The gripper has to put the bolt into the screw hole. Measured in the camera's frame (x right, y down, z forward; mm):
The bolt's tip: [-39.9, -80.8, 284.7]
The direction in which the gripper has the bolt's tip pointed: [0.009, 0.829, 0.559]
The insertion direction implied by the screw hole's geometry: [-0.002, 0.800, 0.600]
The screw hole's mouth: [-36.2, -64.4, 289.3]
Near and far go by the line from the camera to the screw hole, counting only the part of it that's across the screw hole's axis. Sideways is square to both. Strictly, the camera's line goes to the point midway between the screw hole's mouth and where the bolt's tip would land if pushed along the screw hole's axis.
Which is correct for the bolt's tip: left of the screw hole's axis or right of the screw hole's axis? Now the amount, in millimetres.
Left, 2.8 mm
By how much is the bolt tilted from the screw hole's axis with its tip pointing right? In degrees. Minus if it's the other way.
0.2
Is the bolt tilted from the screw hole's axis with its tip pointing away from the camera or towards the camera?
Towards
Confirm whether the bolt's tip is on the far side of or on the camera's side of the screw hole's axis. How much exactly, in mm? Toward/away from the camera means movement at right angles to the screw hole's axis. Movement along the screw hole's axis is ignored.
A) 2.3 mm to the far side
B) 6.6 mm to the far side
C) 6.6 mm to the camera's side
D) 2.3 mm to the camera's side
B
